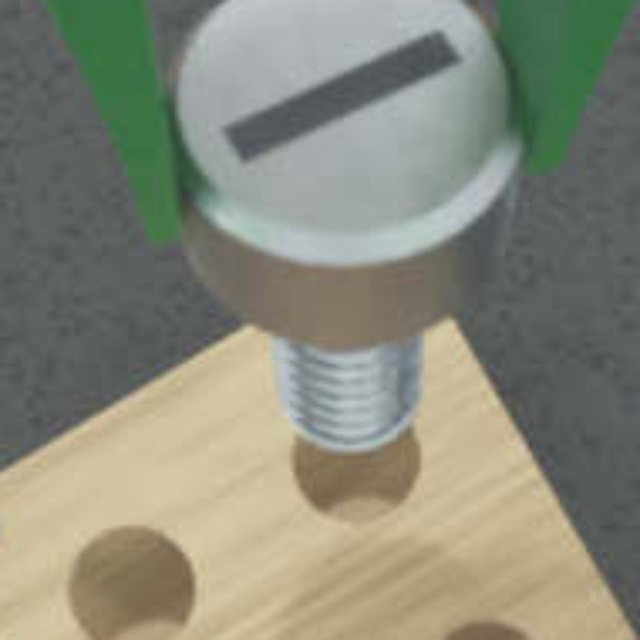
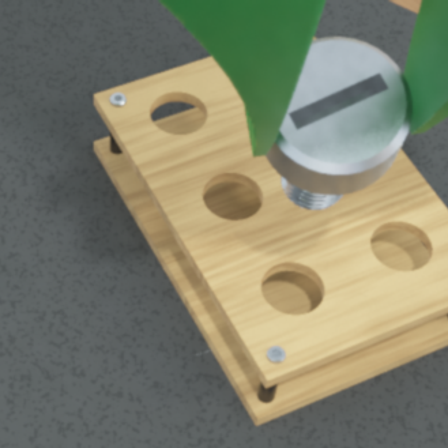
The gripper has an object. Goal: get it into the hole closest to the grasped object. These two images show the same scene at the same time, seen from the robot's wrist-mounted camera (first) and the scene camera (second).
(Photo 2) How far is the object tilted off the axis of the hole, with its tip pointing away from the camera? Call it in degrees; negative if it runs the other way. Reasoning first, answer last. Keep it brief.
Tip at [313, 181]
30 mm back along its center line: [330, 128]
If it were straight, that would be at [335, 91]
The difference has a component of 32.1 px toward the camera
At about 3.4 px/mm, that's 32.1 / 3.4 = 9.4 mm
Its tail end leans asin(9.4 / 30) = 18° that way, so its tip points away from the camera
Final answer: 18

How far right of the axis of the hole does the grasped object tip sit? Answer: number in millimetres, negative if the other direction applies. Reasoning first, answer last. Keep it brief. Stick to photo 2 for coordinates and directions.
Tip at [313, 181], hole at [292, 288]
Gap along the axis ≈ 41.9 mm
Pushed straight in, it lands at [288, 281]
Its miss has a component of 5.5 px left
Scale that way ≈ 3.74 px/mm
Offset = 5.5 / 3.74 = 1.5 mm
Final answer: -1.5

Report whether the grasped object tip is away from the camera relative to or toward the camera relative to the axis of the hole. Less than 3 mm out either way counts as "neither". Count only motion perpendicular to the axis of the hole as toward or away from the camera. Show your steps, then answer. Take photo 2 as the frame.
Photo 2: tip at [313, 181], hole at [292, 288]
Photo 1: tip at [349, 390], hole at [355, 457]
Let g be the gap along the axis, d the offset away from photo 2's camera, and s the offset to the right in photo 2
s ≈ -1.5 mm
In photo 2 it looks 25.9 mm out along the axis: 0.58 g + 0.81 d = 25.9
In photo 1 it looks 7.0 mm out along the axis: 0.22 g - 0.91 d + 0.36 s = 7.0
Solving: g = 42.0 mm, d = 1.9 mm
Final answer: neither
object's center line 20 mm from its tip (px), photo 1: [346, 272]
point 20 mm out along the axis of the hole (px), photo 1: [348, 420]
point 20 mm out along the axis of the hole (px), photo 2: [304, 243]
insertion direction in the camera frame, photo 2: [-0.04, 0.54, 0.84]
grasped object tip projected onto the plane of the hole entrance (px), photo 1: [364, 474]

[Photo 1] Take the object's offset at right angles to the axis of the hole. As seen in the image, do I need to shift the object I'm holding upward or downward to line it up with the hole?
upward
